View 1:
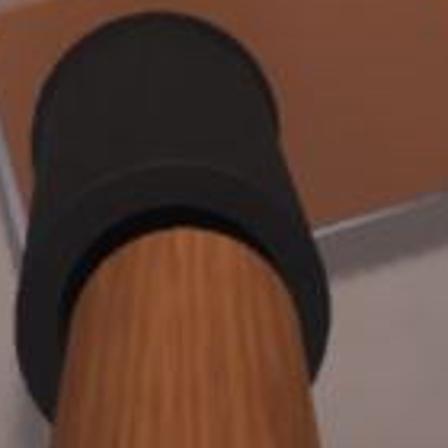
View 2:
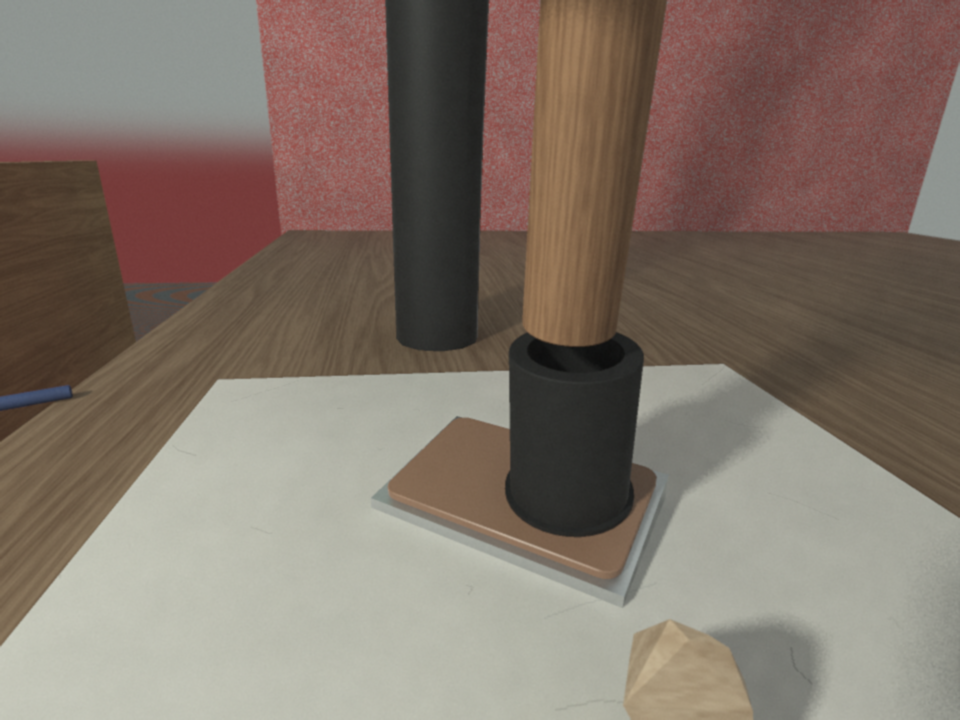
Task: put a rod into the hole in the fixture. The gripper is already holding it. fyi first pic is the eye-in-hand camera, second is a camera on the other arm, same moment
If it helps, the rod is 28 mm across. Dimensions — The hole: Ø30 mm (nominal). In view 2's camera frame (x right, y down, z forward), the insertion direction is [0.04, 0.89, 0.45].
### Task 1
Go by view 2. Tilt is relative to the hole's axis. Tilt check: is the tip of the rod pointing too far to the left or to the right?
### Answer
left

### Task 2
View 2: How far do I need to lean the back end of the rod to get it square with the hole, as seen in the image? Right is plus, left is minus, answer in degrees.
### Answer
-3°

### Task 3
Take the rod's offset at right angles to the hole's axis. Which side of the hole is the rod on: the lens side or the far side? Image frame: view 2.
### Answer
the lens side

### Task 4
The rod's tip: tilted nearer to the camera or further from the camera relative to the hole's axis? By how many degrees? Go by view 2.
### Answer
Further, 2°

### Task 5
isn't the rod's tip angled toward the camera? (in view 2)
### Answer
no
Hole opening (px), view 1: (174, 320)
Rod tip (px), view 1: (185, 345)
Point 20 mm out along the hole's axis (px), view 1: (184, 431)
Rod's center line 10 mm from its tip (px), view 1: (185, 402)
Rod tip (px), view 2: (568, 323)
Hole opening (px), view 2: (575, 350)
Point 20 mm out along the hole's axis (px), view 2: (578, 288)
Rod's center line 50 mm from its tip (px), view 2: (587, 146)
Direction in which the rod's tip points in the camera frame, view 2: [-0.01, 0.87, 0.50]
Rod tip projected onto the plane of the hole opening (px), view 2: (567, 352)
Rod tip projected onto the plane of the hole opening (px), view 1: (179, 298)

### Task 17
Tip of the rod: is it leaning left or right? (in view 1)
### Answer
Right.

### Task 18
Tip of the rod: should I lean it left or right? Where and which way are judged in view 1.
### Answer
Left.
